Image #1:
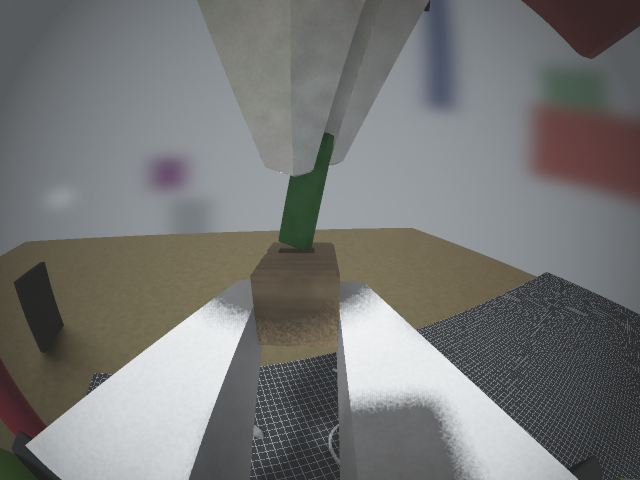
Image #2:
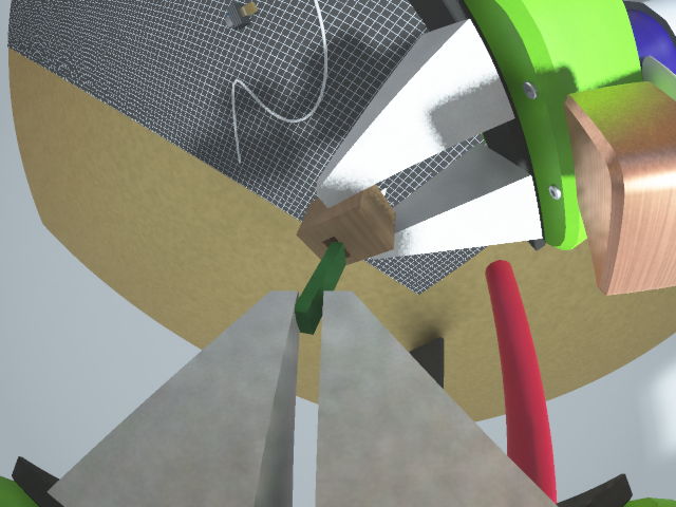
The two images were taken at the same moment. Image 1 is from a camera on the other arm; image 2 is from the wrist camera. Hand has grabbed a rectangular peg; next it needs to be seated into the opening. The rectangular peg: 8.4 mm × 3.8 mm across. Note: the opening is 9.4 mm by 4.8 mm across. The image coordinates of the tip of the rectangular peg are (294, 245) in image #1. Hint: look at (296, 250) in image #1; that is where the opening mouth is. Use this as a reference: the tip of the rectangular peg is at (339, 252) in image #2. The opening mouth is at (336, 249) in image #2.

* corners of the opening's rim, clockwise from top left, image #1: (280, 247), (313, 247), (313, 252), (278, 252)
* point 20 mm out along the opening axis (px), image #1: (295, 176)
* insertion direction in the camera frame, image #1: [0.00, 0.97, 0.25]
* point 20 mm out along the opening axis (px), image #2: (323, 299)
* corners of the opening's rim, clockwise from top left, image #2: (322, 242), (334, 237), (350, 256), (339, 260)
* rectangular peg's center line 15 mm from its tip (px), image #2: (323, 283)
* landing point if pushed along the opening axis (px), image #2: (340, 248)
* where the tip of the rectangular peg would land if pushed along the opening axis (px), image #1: (294, 251)

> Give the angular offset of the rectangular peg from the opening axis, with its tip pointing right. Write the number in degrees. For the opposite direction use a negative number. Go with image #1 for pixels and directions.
-12

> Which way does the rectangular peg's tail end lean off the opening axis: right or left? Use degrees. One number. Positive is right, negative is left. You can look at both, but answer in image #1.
12

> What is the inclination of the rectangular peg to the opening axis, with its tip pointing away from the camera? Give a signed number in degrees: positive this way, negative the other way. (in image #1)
2

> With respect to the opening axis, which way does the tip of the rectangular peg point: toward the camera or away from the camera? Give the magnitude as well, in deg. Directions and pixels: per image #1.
2° away

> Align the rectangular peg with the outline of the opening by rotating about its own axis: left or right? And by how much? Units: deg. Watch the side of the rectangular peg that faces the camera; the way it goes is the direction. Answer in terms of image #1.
26° right

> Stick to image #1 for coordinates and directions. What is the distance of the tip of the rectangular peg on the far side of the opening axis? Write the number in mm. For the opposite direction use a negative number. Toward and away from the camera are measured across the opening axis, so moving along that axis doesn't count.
-1

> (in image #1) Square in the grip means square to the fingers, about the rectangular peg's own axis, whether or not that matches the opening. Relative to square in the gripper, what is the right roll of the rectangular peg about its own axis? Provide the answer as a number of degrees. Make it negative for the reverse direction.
8
